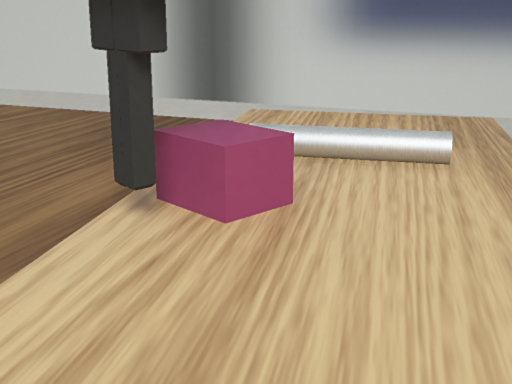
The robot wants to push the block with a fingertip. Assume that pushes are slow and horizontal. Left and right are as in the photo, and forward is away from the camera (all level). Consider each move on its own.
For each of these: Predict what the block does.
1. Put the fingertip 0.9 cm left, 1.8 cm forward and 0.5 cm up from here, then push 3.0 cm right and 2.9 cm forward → It slides, and turns clockwise by about 20° (seen from above).
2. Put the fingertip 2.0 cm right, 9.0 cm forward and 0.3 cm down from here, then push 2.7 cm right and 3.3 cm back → It slides, and turns clockwise by about 25° (seen from above).
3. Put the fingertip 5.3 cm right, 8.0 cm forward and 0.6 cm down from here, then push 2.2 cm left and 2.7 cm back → It slides, and turns counterclockwise by about 20° (seen from above).
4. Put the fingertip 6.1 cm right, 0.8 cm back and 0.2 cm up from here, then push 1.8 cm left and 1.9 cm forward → It slides, and turns clockwise by about 10° (seen from above).
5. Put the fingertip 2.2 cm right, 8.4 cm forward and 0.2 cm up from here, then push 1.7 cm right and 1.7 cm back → It slides, and turns clockwise by about 10° (seen from above).
